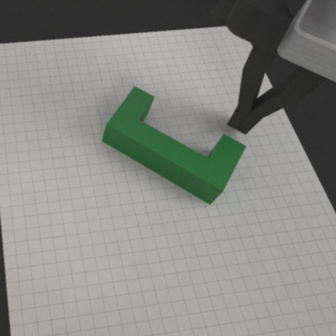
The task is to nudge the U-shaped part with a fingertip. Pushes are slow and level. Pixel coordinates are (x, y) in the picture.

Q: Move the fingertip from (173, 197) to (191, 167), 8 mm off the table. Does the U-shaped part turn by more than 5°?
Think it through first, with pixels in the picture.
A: In the picture, it goes mostly up.
The center of mass is at (168, 148).
The push's line passes right of the center of mass.
Pushing up, right of the center of mass, turns it counterclockwise.
Answer: Yes
